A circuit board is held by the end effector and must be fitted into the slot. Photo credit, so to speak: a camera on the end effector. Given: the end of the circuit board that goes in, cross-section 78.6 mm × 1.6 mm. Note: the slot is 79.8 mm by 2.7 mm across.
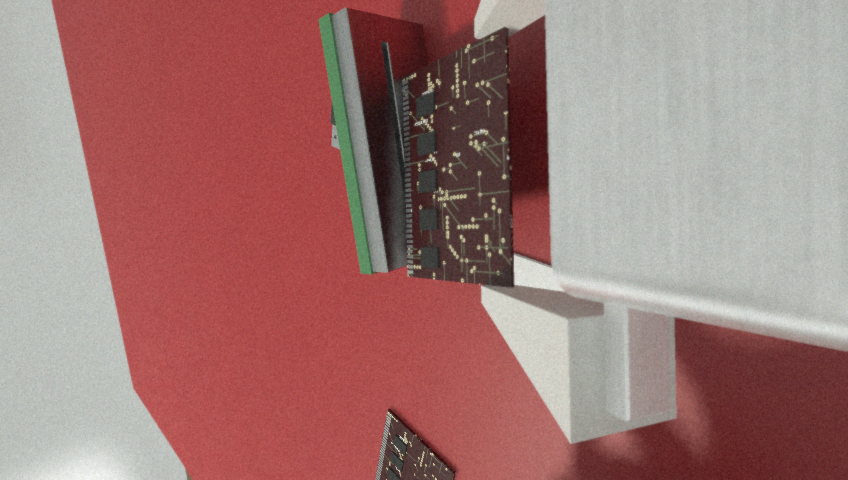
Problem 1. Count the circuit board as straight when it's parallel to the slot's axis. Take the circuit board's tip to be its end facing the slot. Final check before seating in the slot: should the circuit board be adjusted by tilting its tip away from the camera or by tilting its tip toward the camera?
It should be adjusted by tilting its tip 6° toward the camera.

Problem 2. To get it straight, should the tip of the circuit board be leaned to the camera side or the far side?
Lean it 6° to the camera side.

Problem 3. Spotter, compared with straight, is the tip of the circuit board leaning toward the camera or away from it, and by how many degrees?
Away from the camera, 6°

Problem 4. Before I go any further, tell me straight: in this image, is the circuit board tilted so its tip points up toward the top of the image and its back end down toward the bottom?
No

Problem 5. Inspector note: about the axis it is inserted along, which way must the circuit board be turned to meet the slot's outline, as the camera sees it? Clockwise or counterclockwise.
counterclockwise

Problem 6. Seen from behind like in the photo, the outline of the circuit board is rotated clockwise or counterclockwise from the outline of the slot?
clockwise

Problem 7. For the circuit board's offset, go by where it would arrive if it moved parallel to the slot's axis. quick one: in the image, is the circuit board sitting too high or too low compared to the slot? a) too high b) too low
b

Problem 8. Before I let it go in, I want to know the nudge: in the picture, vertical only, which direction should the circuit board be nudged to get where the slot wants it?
Up
